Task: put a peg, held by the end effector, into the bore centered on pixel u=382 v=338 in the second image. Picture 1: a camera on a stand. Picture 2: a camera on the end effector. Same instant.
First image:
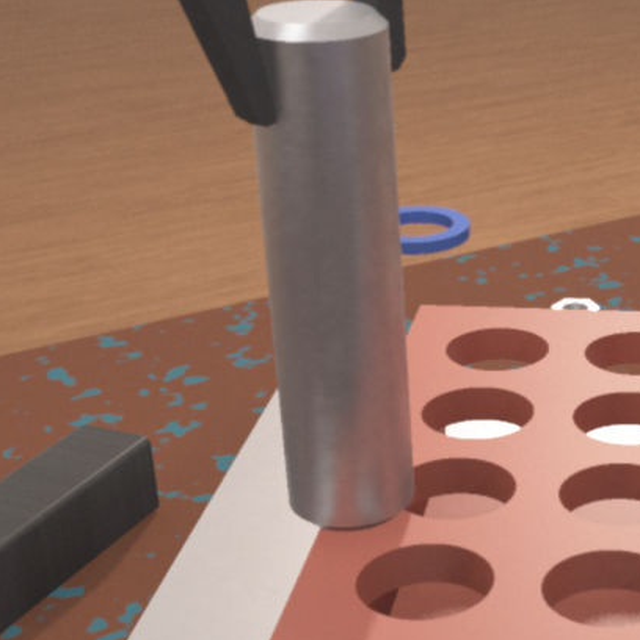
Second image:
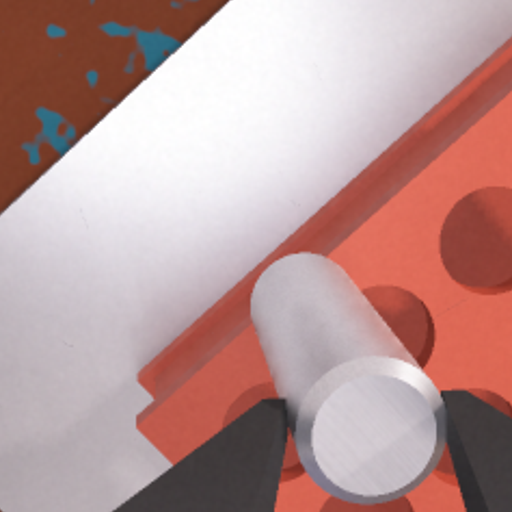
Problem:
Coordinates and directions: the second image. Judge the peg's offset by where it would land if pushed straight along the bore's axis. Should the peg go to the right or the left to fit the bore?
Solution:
It should go to the right.

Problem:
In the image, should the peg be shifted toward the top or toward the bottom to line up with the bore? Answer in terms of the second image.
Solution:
Toward the bottom

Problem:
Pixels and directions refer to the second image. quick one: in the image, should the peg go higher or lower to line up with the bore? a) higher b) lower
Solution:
b

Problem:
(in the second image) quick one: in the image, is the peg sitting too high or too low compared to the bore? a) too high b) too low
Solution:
a
